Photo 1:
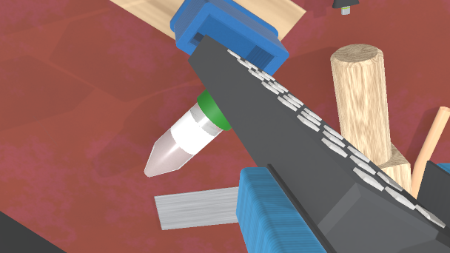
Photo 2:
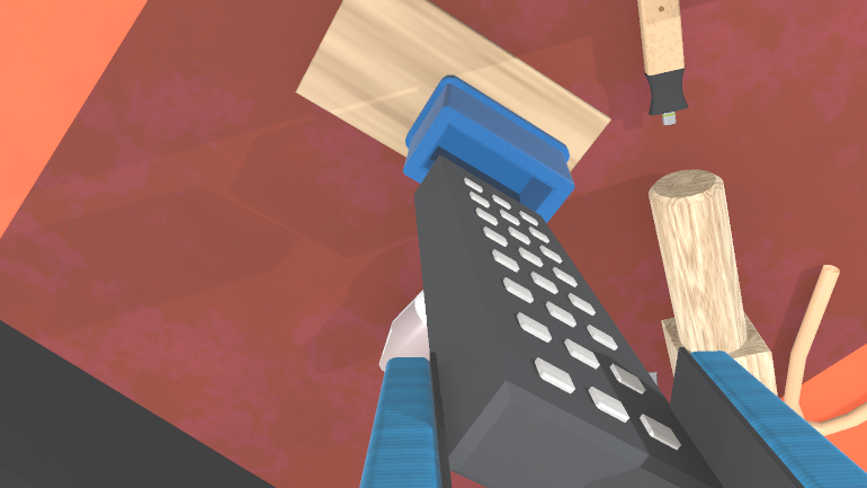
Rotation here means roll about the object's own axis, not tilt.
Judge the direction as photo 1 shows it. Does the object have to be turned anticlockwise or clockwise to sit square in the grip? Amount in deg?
31 deg anticlockwise

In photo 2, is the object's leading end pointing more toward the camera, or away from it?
away

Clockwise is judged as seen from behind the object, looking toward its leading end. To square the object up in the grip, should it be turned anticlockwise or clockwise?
anticlockwise

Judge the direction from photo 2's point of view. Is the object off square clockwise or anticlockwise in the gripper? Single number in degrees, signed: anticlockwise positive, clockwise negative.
-31
